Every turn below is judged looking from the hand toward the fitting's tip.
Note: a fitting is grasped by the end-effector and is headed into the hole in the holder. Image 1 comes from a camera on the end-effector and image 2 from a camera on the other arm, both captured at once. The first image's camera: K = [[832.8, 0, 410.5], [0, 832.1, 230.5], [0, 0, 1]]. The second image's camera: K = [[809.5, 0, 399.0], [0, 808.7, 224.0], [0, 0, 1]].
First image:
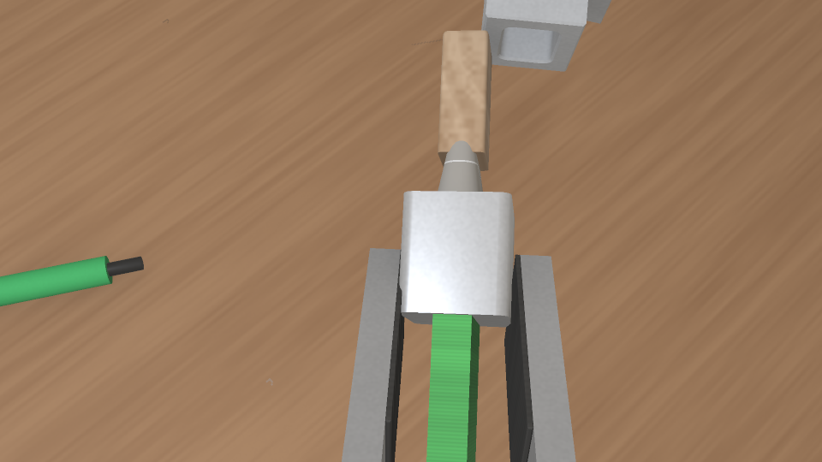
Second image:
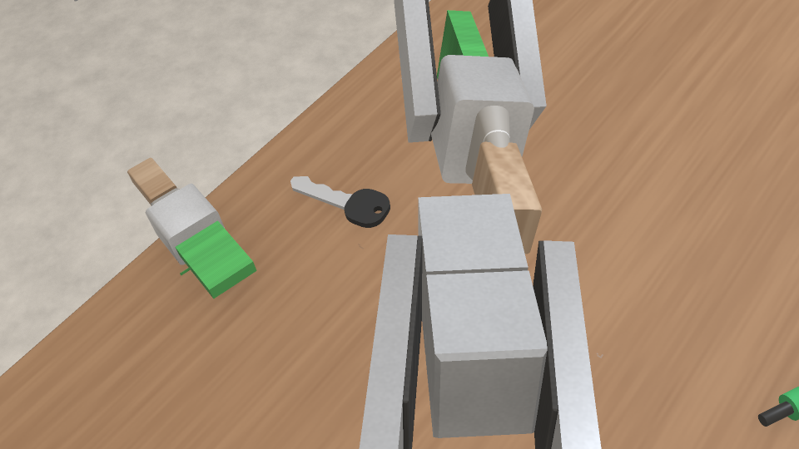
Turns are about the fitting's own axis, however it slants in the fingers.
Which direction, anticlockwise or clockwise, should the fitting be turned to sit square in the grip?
clockwise
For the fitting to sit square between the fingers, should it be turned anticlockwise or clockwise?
clockwise
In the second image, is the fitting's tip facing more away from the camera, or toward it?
toward
